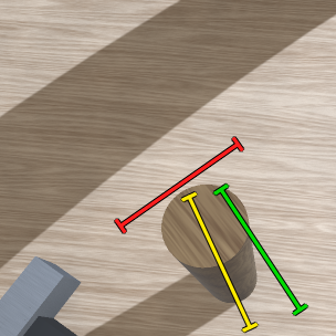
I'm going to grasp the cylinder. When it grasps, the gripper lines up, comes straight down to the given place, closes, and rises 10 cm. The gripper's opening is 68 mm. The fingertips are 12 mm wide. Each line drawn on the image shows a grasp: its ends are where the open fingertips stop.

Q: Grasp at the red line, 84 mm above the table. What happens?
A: The fingers miss it, and close on air.
